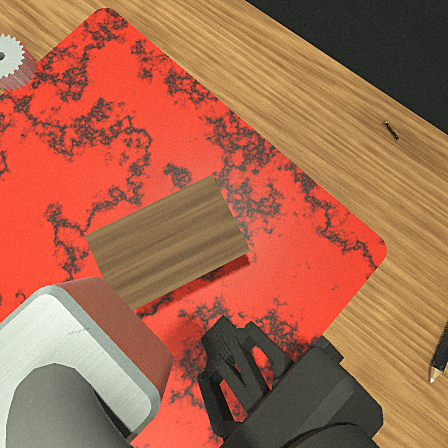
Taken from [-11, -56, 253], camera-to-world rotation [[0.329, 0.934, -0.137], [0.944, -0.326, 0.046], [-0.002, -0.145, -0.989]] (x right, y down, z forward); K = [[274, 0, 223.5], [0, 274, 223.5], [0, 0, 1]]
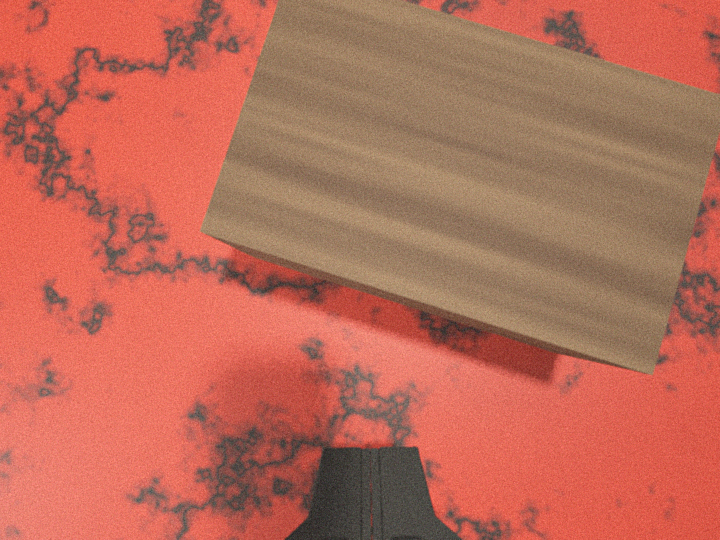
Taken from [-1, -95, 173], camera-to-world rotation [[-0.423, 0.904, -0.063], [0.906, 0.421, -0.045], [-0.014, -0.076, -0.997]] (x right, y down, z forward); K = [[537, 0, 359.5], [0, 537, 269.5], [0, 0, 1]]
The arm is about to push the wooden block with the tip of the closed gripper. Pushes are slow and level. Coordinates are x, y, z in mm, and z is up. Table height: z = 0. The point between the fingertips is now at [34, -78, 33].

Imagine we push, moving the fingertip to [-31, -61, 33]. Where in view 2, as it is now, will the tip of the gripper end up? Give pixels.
[535, 259]

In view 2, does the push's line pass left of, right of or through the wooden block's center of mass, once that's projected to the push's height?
Right of it

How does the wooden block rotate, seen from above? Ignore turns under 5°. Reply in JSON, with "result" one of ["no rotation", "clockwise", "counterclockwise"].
{"result": "counterclockwise"}
